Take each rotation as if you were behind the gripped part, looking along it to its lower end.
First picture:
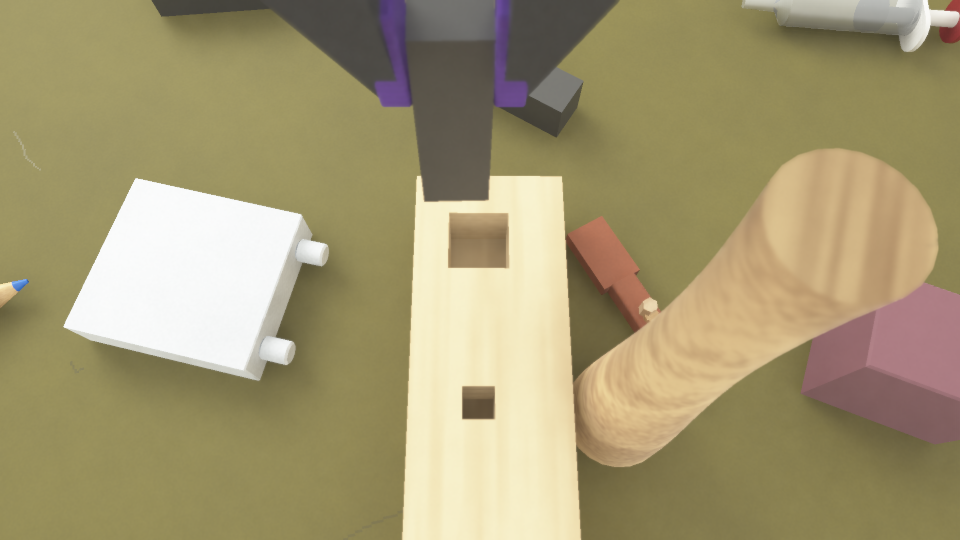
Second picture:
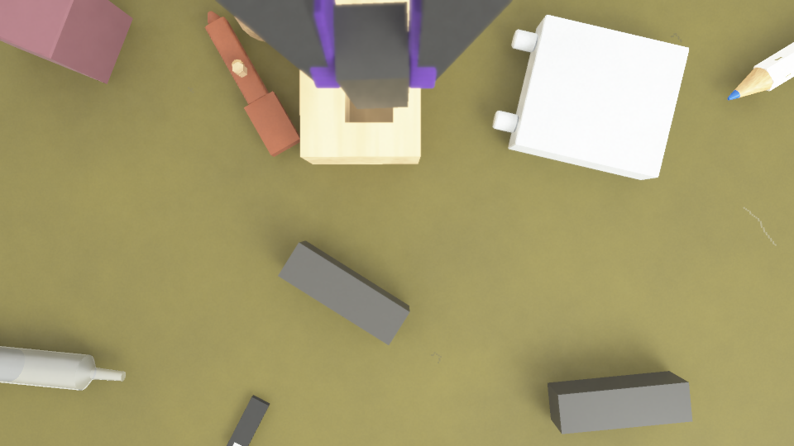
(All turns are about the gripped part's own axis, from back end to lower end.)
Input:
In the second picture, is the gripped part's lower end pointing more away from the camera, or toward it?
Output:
Away

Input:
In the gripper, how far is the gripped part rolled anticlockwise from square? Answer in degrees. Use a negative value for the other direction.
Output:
2
